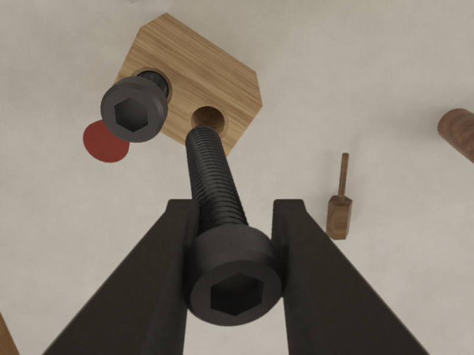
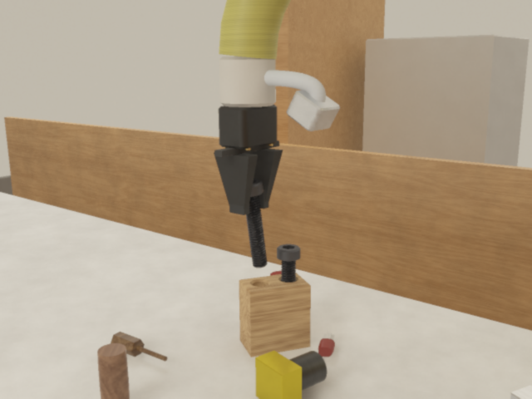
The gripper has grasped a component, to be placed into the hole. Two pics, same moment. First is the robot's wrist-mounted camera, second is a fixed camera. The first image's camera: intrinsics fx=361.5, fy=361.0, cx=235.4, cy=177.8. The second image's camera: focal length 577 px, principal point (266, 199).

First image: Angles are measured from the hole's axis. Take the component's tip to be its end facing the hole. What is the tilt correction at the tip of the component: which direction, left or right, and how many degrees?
Right, 9.4°
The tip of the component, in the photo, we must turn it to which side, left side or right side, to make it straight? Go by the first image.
right
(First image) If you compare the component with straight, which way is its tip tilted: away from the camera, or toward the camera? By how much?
Away from the camera, 2.3 degrees
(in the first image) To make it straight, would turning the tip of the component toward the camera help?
Yes
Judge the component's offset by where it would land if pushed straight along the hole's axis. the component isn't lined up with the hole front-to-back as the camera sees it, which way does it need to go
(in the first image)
forward, toward the camera
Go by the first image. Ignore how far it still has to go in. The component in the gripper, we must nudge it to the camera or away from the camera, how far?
To the camera, 0.8 mm.
